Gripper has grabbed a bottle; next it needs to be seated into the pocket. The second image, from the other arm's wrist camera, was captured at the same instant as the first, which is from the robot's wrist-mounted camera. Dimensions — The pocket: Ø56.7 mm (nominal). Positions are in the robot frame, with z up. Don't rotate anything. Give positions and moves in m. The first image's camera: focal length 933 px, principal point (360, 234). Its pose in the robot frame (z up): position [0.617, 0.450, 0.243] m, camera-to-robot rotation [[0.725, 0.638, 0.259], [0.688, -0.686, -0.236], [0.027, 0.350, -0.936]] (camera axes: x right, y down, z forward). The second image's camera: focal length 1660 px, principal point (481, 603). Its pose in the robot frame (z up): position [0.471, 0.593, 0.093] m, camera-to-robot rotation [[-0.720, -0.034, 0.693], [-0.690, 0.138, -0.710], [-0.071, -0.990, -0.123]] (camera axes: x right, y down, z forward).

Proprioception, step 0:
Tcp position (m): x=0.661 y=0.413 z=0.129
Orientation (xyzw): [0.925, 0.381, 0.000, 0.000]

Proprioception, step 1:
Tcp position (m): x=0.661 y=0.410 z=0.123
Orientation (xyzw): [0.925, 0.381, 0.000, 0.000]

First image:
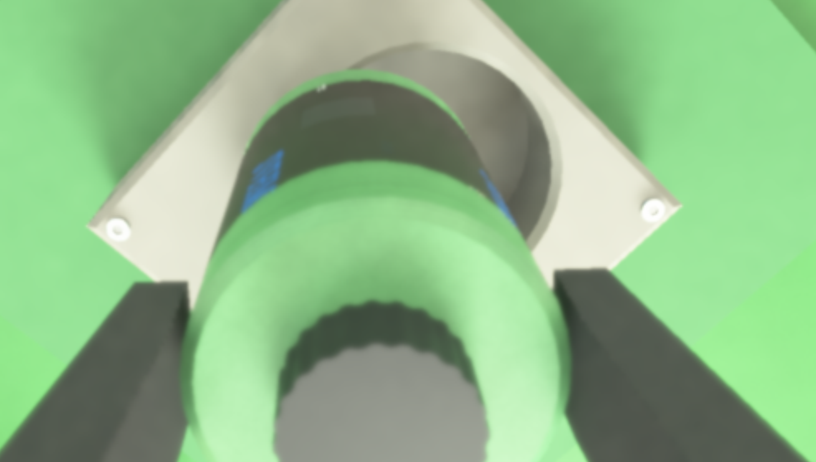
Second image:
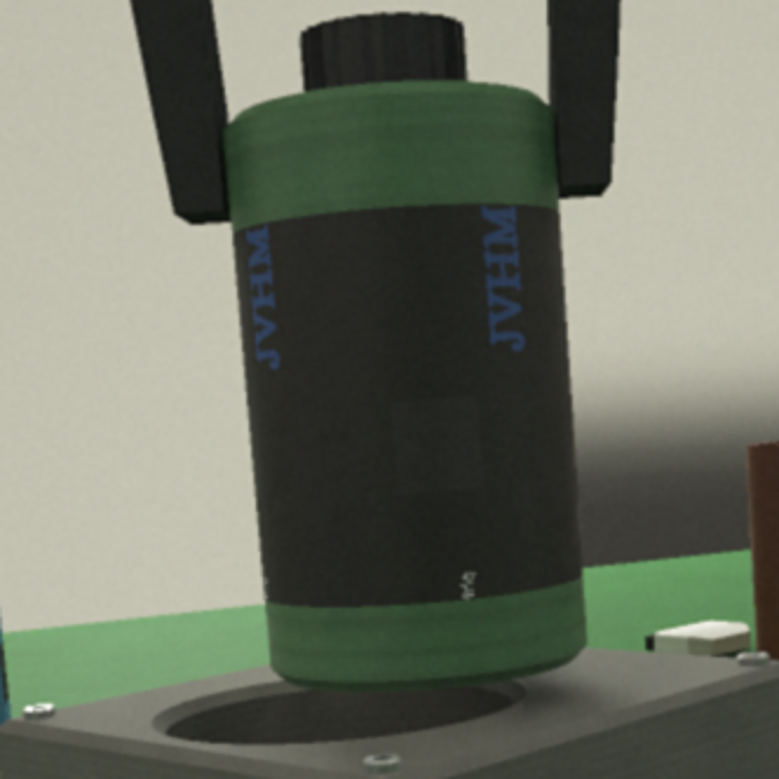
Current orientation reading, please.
[0.925, 0.381, 0.000, 0.000]

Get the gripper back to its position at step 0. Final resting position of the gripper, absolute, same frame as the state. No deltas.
x=0.661 y=0.413 z=0.129
